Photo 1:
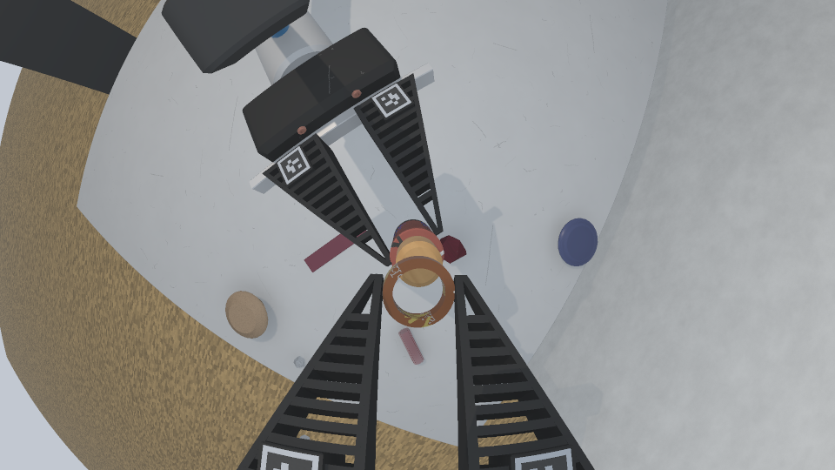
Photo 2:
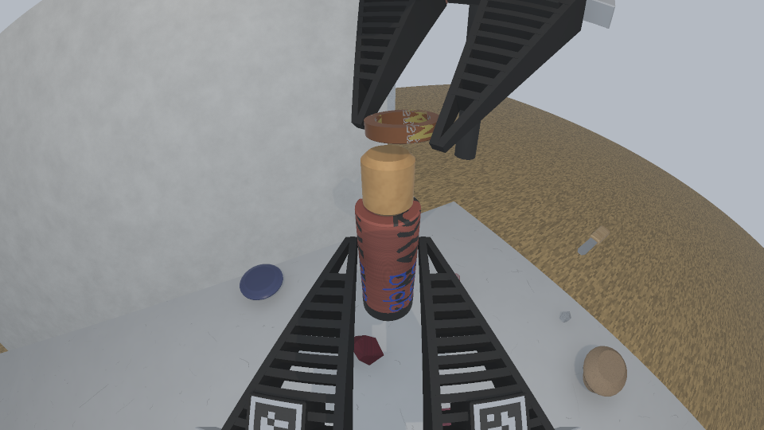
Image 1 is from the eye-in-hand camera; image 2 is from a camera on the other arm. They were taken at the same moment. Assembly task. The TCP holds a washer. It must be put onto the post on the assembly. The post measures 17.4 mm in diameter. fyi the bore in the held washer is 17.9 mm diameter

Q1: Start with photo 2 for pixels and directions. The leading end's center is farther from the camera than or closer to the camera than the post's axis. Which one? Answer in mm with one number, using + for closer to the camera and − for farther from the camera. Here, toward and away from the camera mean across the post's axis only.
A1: -6

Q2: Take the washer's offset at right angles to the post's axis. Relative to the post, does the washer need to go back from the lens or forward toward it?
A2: Forward toward the lens, 6 mm.

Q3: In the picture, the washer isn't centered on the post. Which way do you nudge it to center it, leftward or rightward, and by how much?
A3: Leftward, 5 mm

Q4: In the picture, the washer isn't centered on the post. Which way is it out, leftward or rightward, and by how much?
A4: Rightward, 5 mm

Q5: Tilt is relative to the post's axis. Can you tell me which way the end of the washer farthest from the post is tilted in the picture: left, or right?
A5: Left

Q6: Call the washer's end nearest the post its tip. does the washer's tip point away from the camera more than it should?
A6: no

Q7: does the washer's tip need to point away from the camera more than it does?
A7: yes
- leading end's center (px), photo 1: (417, 289)
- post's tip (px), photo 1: (419, 265)
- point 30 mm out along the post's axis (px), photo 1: (425, 289)
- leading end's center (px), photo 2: (403, 132)
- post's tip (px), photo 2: (387, 152)
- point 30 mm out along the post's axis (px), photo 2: (387, 55)
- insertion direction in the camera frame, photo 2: [0.00, 0.81, 0.58]
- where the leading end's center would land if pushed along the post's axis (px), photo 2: (402, 145)
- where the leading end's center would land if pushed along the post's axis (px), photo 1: (417, 286)

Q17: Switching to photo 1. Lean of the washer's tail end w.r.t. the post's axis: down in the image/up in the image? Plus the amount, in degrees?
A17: 0 degrees
